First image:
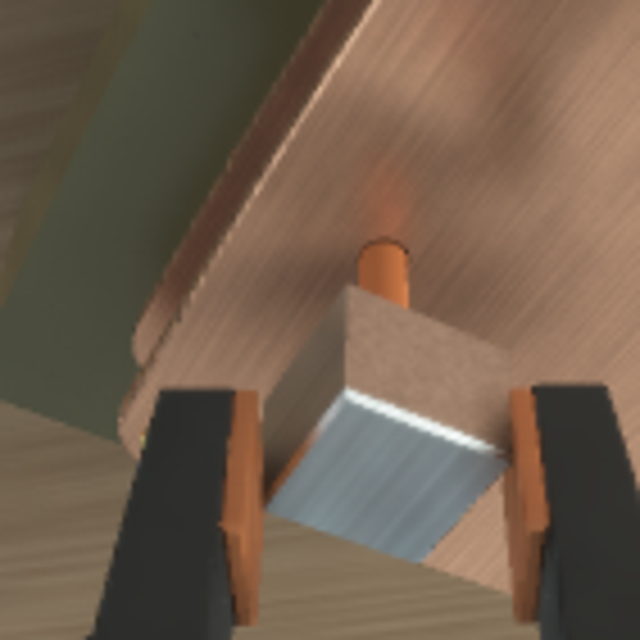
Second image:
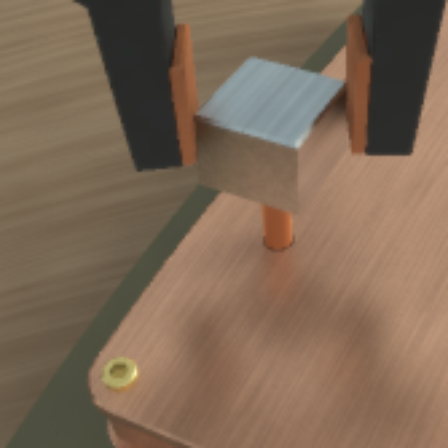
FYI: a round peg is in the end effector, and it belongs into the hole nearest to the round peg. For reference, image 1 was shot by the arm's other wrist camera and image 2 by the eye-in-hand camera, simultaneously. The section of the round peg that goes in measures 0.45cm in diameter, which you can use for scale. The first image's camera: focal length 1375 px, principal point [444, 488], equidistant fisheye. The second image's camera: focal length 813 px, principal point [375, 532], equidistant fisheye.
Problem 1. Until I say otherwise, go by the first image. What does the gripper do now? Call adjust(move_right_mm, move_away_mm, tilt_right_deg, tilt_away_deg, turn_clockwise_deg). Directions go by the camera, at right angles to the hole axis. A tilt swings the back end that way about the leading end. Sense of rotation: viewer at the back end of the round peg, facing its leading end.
adjust(0.1, 0.0, 0, 0, 0)
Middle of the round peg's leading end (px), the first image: [383, 261]
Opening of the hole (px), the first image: [383, 259]
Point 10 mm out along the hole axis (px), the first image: [384, 329]
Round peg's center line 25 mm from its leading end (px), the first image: [384, 454]
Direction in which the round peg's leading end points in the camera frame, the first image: [-0.04, -0.75, 0.66]
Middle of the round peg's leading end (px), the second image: [278, 238]
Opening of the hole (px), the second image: [278, 239]
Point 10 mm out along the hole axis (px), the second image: [276, 194]
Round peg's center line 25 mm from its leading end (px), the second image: [272, 116]
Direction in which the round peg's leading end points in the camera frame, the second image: [-0.06, 0.37, 0.93]
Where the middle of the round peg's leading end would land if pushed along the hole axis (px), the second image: [278, 239]
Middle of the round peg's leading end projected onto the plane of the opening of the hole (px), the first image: [383, 259]
